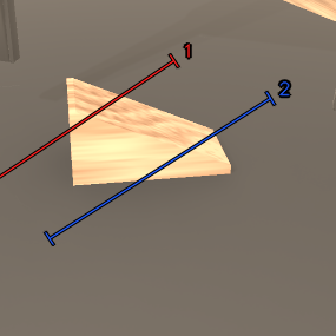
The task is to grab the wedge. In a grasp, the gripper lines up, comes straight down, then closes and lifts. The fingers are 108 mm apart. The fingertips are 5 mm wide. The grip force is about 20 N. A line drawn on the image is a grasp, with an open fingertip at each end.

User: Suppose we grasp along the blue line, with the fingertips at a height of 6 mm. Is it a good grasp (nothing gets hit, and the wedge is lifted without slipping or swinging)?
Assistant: No
